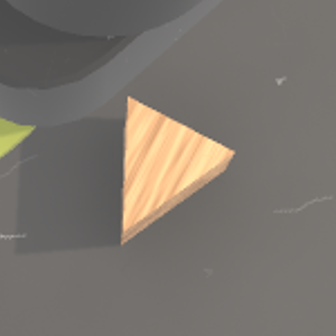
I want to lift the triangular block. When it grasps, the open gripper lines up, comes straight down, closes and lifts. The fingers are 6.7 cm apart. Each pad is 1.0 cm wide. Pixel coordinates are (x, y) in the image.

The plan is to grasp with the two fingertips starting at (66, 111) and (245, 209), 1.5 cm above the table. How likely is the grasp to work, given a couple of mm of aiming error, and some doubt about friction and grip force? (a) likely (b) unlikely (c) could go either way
c
